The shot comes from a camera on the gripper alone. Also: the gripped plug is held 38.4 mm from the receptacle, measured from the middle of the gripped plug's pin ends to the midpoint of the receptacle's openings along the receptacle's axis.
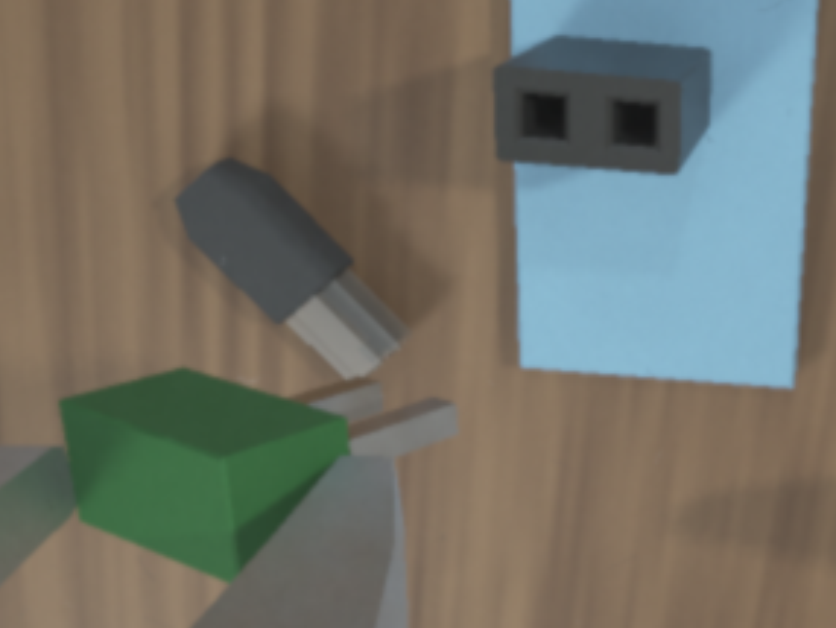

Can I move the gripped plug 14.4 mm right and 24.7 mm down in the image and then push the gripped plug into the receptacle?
Not yet. That move goes the wrong way. Swing the gripped plug's tail end 30° right and 4° down in the image, pivoting on its leading end. Turn it 3° clockwise, as seen from its tail end. Move the gripped plug 14.4 mm right and 24.7 mm up in the image. Then push it straight in.

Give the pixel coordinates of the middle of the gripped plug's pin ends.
(407, 403)

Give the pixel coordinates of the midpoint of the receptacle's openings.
(587, 121)

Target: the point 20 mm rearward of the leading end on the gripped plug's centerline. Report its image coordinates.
(248, 457)

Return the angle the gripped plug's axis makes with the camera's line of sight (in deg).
53

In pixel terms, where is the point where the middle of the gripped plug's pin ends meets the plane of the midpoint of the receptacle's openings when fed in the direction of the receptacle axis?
(500, 298)

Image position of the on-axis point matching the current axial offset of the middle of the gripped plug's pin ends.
(510, 188)
